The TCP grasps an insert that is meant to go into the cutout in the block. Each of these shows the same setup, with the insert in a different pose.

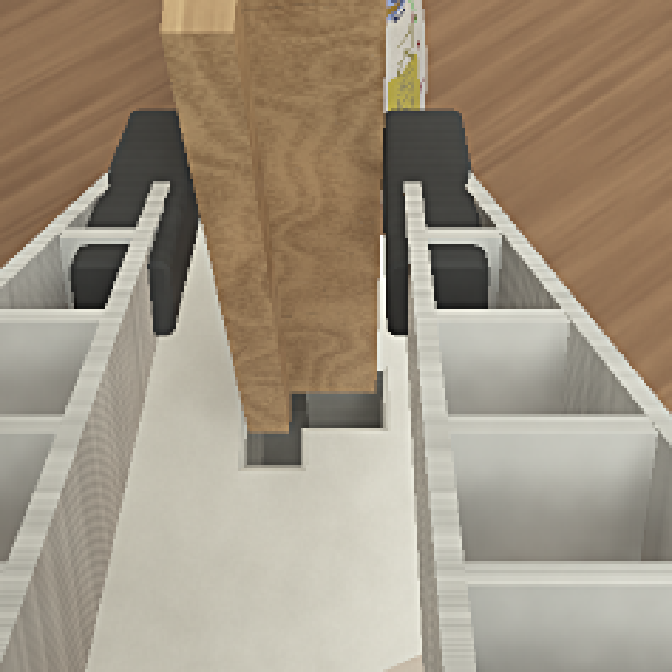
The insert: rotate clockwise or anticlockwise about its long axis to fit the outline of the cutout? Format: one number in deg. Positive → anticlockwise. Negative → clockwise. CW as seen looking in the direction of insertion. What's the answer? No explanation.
0

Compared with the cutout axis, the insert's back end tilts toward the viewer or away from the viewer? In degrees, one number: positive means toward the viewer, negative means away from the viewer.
0

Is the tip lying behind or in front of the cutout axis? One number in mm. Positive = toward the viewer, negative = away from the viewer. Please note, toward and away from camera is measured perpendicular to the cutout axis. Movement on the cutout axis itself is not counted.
0.0
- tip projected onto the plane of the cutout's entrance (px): [315, 397]
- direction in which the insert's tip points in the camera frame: [0.00, 0.57, 0.82]

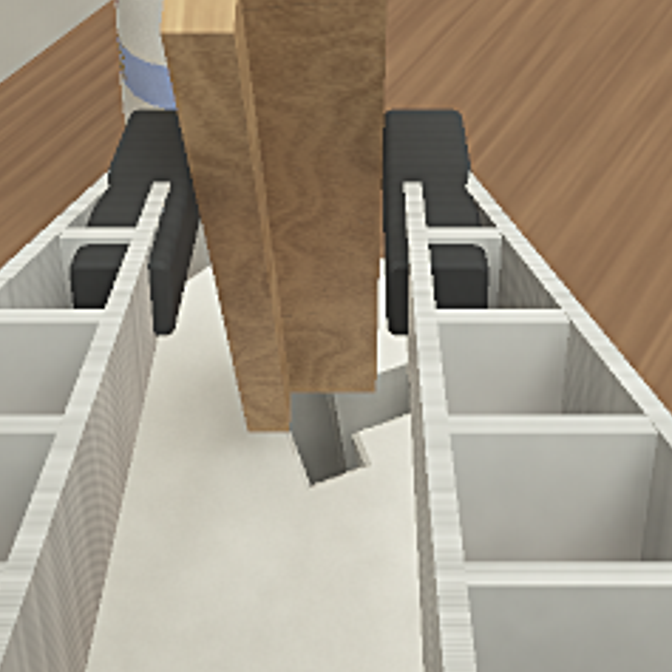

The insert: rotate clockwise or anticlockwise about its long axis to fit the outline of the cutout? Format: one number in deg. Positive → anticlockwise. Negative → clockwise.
20

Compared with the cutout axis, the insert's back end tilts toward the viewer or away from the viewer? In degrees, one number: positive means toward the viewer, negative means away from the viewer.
16

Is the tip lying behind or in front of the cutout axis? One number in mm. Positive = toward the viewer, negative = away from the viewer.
1.2
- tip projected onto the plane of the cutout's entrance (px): [321, 415]
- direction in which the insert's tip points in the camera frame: [0.00, 0.57, 0.82]

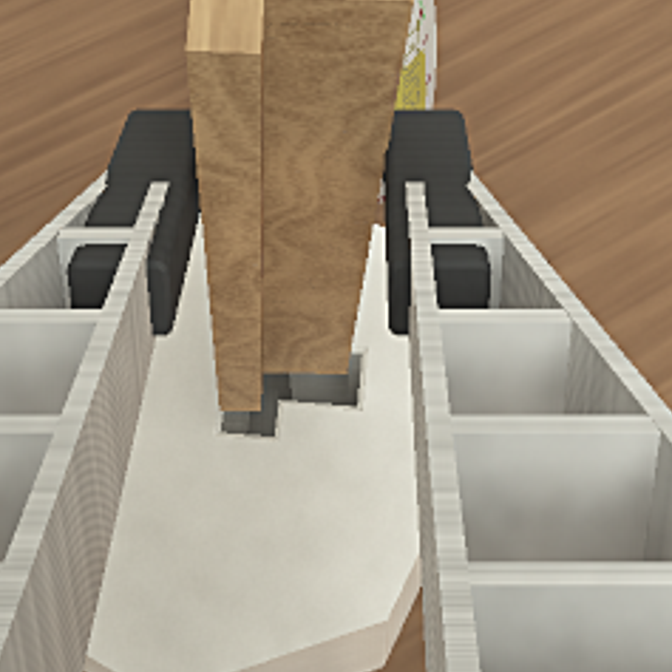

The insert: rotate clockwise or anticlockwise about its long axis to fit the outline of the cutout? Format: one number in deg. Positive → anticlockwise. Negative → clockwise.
-5

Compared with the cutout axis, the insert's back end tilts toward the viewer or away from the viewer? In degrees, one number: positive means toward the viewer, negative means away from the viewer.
4

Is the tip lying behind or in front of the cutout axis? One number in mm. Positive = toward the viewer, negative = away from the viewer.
2.6
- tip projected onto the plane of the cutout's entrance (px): [289, 386]
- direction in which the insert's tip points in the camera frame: [-0.07, 0.53, 0.85]

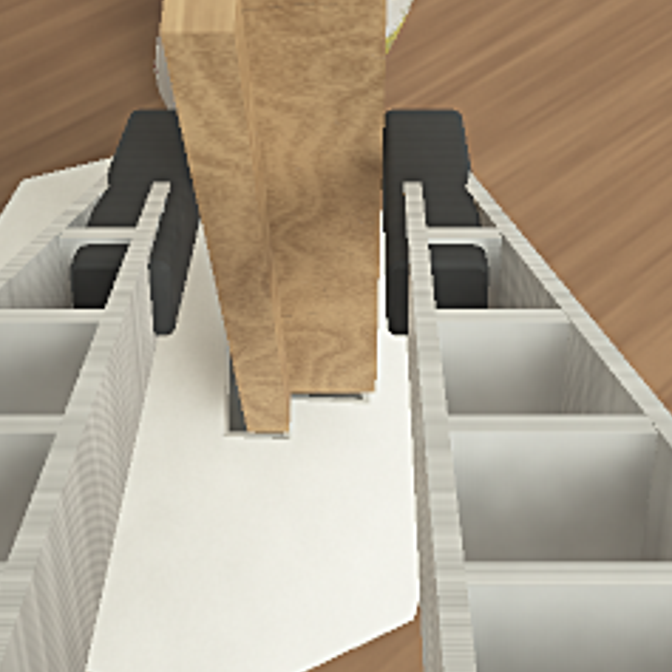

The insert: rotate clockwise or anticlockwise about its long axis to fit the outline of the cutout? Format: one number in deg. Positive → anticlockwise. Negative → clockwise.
2

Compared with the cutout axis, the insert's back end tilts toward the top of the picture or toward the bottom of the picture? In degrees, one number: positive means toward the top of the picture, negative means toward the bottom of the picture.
8

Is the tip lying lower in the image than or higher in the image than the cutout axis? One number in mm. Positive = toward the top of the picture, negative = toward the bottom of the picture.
-3.0
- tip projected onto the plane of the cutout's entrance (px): [302, 382]
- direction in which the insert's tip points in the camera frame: [0.00, 0.57, 0.82]

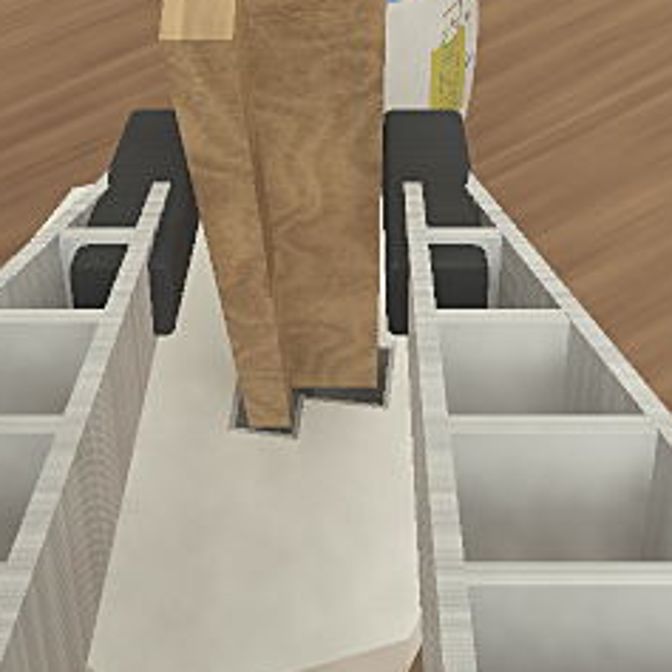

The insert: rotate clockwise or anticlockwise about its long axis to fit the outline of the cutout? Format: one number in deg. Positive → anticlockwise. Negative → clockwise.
-7

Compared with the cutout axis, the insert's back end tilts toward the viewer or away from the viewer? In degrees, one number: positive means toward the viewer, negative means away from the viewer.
1

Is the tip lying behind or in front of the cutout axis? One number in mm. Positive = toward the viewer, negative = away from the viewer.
0.1
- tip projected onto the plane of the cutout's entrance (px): [314, 366]
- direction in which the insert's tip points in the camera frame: [0.00, 0.56, 0.83]

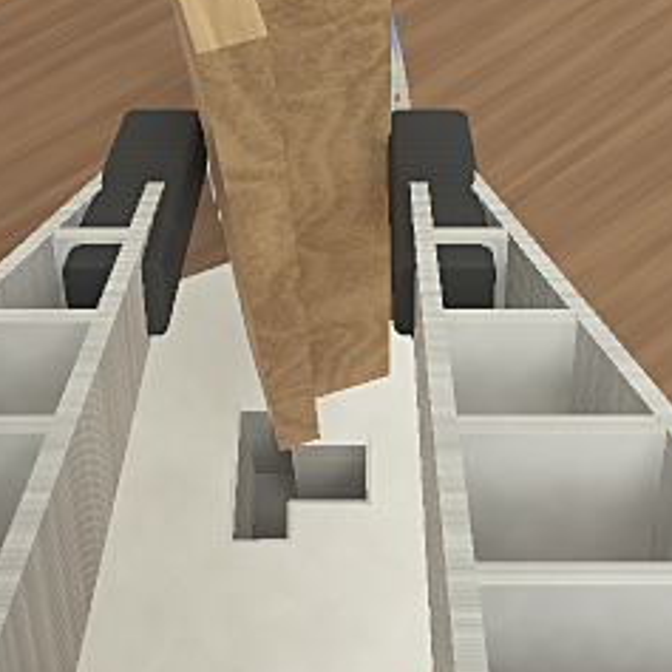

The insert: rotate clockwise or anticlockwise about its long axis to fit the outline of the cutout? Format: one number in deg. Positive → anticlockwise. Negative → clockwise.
-18

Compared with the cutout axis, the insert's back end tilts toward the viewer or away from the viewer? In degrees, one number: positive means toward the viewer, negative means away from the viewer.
0

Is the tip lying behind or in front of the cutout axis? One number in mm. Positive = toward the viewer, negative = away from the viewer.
-6.7
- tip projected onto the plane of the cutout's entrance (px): [327, 432]
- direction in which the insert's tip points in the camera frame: [0.02, 0.58, 0.82]

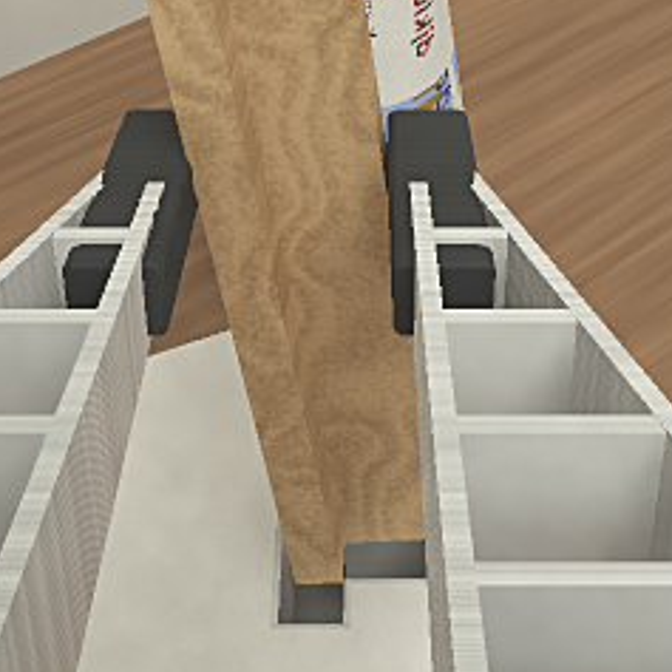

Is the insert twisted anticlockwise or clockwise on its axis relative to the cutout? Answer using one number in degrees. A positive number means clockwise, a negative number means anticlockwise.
2

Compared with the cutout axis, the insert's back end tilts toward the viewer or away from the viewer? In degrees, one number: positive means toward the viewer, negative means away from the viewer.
-12

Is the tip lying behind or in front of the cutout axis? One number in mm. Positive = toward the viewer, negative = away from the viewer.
-0.1
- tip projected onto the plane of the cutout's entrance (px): [371, 542]
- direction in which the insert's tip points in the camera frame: [0.14, 0.85, 0.51]

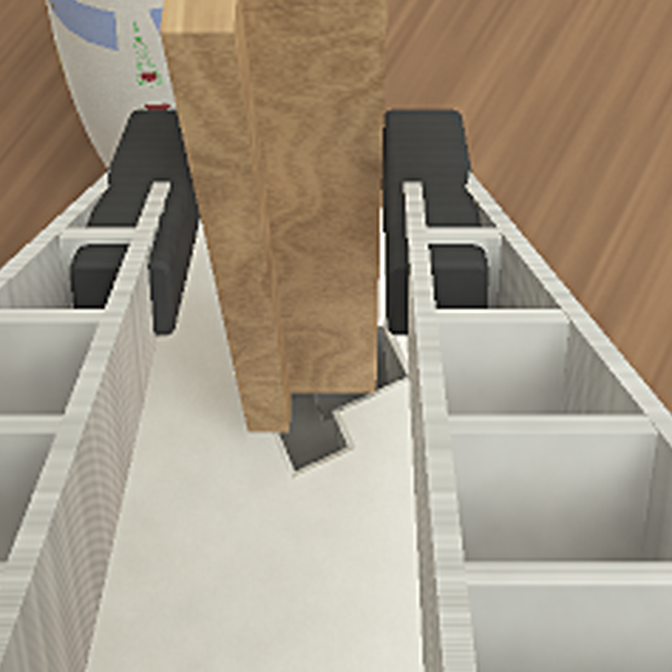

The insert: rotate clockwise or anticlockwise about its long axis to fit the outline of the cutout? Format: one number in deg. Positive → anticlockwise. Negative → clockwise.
24

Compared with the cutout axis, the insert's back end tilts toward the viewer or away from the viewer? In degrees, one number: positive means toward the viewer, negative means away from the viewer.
-3

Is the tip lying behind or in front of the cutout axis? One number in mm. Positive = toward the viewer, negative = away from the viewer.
0.0
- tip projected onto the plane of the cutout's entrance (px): [315, 380]
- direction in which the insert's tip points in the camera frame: [0.00, 0.57, 0.82]
